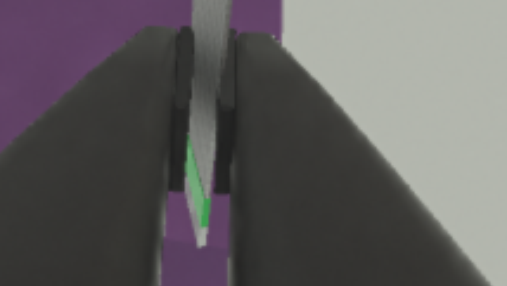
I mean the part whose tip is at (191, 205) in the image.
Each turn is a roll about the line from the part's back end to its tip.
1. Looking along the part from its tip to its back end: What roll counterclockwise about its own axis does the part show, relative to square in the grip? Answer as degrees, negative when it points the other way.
-15
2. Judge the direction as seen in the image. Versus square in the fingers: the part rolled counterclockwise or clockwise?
Counterclockwise
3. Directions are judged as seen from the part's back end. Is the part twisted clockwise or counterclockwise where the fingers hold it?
Counterclockwise
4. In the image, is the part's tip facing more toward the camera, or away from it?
Away
